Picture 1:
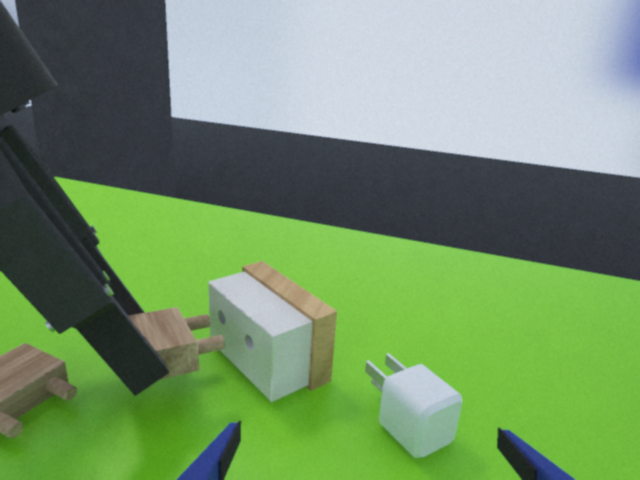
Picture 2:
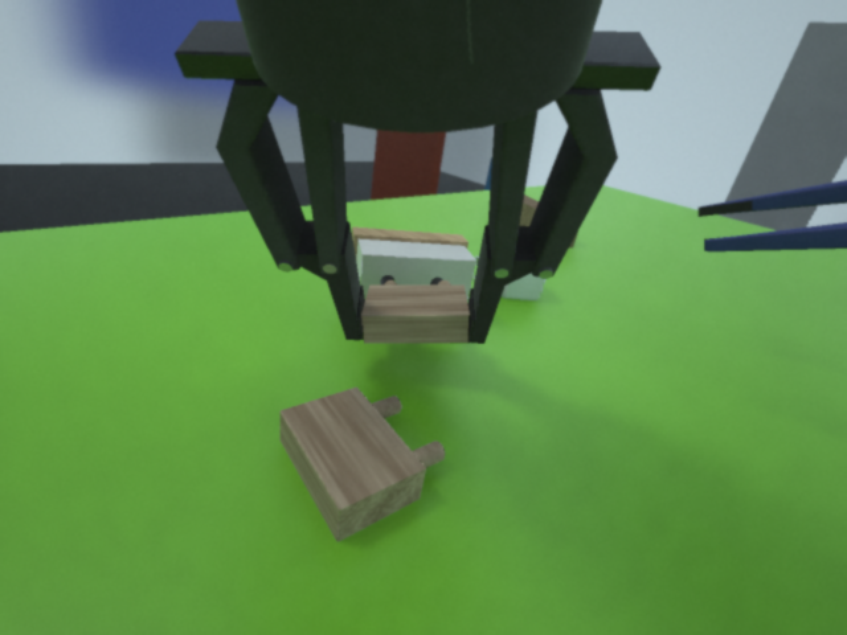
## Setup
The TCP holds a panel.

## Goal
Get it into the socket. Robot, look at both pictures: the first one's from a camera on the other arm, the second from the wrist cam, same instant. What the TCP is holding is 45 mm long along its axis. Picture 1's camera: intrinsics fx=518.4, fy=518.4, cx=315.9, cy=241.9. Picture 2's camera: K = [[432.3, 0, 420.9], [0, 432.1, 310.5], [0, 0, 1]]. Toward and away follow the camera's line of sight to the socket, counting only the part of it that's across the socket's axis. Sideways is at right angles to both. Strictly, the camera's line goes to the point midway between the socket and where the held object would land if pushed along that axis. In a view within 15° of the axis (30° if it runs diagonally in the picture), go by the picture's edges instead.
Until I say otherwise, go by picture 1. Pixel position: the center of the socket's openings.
(235, 329)
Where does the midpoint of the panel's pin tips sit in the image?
(215, 330)
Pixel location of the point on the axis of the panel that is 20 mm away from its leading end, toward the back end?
(175, 338)
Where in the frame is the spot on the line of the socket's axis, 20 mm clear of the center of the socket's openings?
(199, 341)
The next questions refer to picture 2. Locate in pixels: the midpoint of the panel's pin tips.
(417, 286)
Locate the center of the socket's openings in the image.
(412, 282)
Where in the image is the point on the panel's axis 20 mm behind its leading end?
(416, 303)
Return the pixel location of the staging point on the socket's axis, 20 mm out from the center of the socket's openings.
(420, 299)
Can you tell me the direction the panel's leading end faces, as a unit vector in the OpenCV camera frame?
[0.01, -0.47, 0.88]
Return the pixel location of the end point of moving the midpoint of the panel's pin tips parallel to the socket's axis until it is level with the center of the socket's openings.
(413, 277)
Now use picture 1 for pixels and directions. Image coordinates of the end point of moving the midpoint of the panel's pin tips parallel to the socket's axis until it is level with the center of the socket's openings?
(234, 324)
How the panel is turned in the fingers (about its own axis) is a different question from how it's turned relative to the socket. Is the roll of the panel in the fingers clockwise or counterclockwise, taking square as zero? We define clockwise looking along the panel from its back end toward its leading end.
counterclockwise
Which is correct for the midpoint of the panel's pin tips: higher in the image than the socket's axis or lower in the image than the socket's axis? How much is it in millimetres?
3 mm higher
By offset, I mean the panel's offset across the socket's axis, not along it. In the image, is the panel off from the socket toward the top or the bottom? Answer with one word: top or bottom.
top
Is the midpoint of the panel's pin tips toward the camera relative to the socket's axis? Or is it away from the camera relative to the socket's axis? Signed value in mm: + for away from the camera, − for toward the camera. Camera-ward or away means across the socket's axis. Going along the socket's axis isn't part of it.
-2
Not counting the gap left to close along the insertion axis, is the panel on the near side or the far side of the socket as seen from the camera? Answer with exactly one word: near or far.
near
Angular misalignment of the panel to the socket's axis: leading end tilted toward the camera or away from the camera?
toward
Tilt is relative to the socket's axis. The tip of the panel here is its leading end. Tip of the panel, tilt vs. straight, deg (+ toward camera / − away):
11°
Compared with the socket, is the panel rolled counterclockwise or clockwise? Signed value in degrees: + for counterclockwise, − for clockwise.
9
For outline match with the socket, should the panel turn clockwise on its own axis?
yes
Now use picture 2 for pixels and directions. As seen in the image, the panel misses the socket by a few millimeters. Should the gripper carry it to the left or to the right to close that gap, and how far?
To the left, 2 mm
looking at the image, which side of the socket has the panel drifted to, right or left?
right
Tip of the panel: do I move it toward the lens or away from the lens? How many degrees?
Toward the lens, 6°
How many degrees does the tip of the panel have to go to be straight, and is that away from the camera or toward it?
6°, toward the camera
